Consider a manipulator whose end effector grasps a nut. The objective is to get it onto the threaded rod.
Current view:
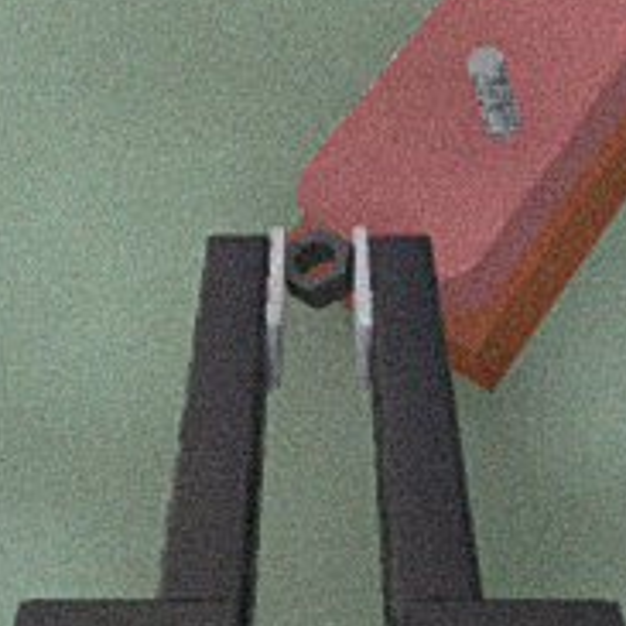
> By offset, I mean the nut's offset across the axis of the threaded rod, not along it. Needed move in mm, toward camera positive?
-28.4 mm
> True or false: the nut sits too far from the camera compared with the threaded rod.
False
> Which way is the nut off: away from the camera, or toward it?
toward
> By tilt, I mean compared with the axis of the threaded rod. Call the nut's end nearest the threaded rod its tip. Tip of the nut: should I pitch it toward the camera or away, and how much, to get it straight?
Away, 8°
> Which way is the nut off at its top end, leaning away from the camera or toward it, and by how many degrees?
Away from the camera, 8°
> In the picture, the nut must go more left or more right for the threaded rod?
More right
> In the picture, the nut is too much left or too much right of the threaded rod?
Too much left
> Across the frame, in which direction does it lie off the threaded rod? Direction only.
left
